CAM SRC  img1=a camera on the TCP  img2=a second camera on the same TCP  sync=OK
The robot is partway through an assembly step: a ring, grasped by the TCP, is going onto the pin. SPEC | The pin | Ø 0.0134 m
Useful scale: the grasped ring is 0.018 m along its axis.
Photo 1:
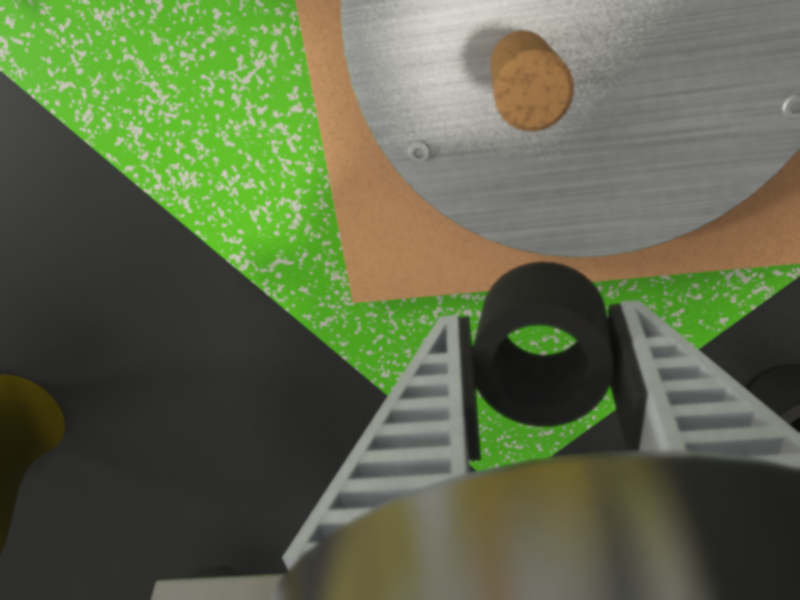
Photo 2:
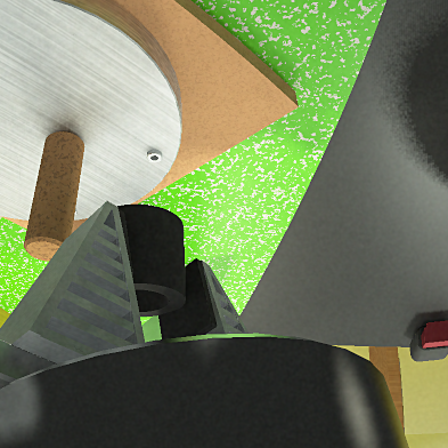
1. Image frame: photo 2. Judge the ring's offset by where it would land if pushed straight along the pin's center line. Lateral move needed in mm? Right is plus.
-22.5 mm

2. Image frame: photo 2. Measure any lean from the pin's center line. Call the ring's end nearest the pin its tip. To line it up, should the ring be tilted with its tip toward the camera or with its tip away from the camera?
Tilt it 5° with its tip away from the camera.

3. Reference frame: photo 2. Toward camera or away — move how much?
31.4 mm away from the camera.

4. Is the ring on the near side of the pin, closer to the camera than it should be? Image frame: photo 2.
Yes

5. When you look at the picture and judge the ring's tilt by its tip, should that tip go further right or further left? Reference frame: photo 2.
The tip should go further right.
